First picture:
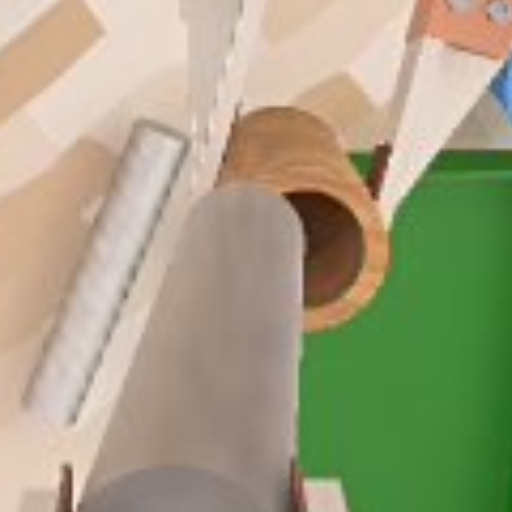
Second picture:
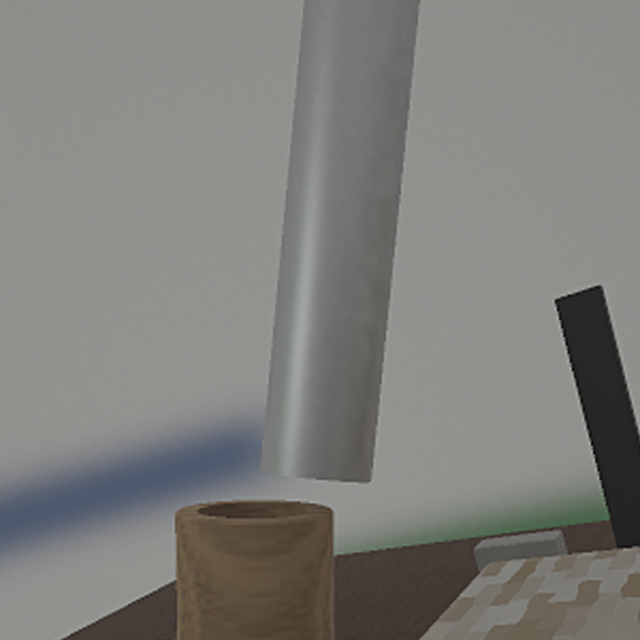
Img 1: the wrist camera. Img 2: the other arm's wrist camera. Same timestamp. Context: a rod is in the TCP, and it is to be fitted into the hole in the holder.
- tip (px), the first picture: [242, 241]
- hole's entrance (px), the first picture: [303, 250]
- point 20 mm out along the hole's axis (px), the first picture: [315, 285]
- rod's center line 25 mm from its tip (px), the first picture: [232, 288]
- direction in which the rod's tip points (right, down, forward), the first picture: [0.08, -0.19, 0.98]
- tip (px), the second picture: [315, 476]
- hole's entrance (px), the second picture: [254, 509]
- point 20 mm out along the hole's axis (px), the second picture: [253, 402]
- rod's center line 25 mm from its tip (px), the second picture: [328, 341]
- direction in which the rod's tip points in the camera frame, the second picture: [-0.09, 0.99, 0.05]
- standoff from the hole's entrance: 6.2 mm
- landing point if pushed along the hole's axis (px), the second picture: [315, 509]
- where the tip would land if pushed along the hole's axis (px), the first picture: [240, 232]
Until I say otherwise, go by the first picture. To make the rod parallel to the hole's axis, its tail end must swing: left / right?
right
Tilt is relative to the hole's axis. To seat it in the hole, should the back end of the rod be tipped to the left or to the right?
right
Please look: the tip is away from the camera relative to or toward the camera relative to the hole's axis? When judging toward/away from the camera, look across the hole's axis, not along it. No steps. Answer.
toward
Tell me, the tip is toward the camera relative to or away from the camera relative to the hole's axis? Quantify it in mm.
toward, 6.1 mm
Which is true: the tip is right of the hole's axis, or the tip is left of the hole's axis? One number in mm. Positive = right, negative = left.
-9.7
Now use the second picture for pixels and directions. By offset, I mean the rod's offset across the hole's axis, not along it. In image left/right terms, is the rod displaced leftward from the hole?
No
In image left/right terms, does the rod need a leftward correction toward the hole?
Yes
